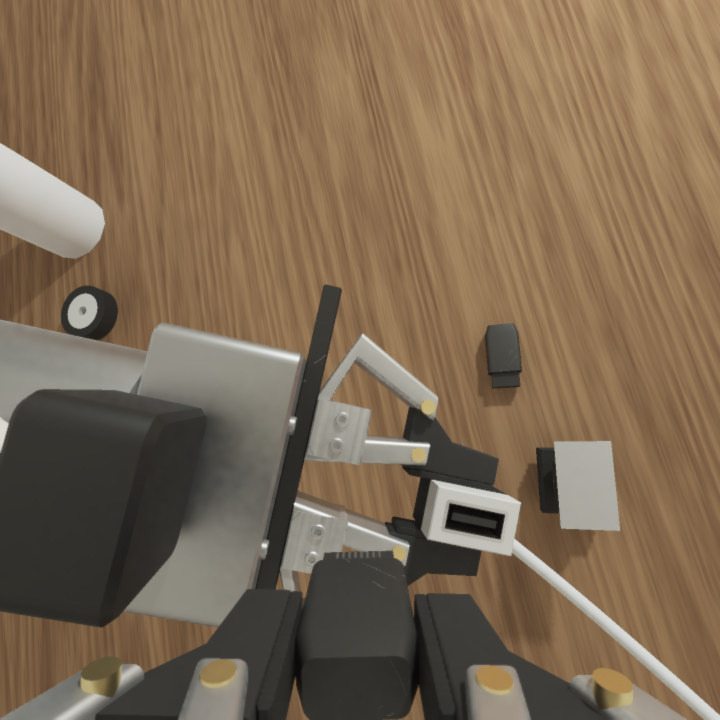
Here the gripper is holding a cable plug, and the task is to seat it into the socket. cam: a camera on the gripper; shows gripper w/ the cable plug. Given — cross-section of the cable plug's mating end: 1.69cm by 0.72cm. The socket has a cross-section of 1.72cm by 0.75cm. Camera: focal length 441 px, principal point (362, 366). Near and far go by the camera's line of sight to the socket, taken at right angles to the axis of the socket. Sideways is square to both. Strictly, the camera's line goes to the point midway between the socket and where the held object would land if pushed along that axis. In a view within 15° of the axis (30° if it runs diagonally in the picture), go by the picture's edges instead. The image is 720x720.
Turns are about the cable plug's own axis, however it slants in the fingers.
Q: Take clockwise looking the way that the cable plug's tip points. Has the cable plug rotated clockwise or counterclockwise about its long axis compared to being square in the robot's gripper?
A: counterclockwise

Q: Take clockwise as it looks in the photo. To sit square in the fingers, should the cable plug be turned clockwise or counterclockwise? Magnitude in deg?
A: clockwise, 3°
